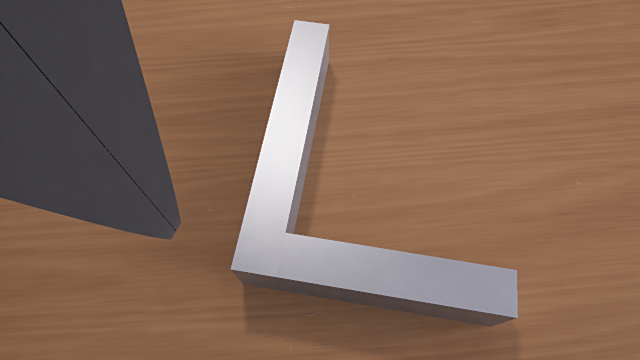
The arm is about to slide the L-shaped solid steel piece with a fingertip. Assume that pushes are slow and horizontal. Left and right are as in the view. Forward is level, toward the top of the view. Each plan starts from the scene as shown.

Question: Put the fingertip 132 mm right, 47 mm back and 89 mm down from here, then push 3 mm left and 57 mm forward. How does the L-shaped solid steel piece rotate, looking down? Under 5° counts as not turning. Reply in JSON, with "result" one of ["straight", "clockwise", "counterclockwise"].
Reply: {"result": "counterclockwise"}

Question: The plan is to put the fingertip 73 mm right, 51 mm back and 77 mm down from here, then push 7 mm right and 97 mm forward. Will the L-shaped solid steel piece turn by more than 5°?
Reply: Yes

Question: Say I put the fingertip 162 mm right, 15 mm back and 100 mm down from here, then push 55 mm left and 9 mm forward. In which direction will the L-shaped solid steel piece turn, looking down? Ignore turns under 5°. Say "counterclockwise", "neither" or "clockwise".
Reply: clockwise

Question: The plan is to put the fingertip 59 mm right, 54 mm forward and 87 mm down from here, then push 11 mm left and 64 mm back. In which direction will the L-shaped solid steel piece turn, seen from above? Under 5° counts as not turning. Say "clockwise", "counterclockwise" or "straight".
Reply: straight

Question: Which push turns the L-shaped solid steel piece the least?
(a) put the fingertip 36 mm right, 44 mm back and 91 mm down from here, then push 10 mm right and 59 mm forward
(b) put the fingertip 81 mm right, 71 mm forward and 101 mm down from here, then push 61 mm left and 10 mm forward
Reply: (a)
